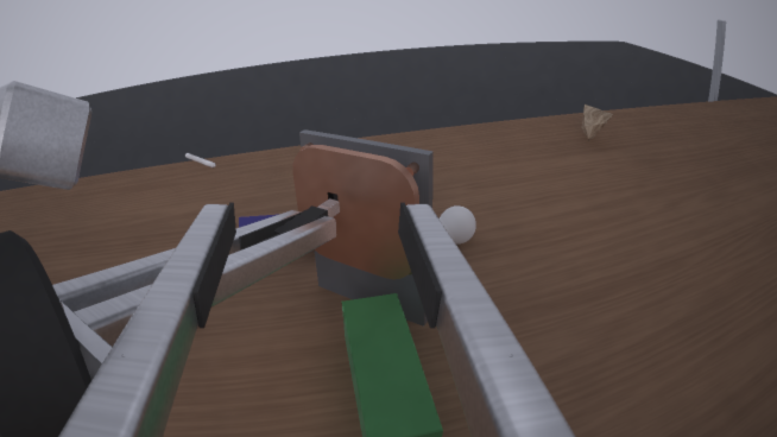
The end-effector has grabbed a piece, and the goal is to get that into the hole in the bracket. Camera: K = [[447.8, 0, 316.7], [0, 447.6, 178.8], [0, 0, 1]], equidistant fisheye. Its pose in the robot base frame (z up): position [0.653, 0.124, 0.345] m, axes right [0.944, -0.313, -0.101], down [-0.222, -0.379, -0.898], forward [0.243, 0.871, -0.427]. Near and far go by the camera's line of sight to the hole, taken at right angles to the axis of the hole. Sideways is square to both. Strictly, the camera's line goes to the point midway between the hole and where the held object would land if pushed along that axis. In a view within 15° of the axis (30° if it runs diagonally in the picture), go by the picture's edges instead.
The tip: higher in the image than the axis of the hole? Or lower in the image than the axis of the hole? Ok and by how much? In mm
lower, 3.2 mm

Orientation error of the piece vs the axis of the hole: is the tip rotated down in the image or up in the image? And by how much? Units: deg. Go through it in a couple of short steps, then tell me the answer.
Tip at (334, 205)
10 mm back along its center line: (321, 214)
If it were straight, that would be at (322, 214)
The difference has a component of 0.6 px up in the image
At about 2.13 px/mm, that's 0.6 / 2.13 = 0.3 mm
Its back end leans asin(0.3 / 10) = 2° that way, so its tip points down in the image
Final answer: down, 2°

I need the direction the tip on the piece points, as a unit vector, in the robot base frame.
[0.85, 0.52, 0.00]

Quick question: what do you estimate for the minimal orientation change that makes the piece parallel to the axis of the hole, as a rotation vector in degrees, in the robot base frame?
[0, 0, 2]

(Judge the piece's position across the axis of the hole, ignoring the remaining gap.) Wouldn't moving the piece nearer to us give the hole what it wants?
No

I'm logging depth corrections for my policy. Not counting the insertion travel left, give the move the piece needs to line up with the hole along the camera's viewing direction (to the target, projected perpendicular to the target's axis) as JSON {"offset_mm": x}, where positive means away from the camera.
{"offset_mm": 5.9}
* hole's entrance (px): (333, 198)
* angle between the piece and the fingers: 12°
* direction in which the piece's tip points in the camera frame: [0.64, -0.39, 0.66]
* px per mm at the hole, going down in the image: 2.0
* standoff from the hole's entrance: 7.3 mm
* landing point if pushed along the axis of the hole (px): (343, 198)
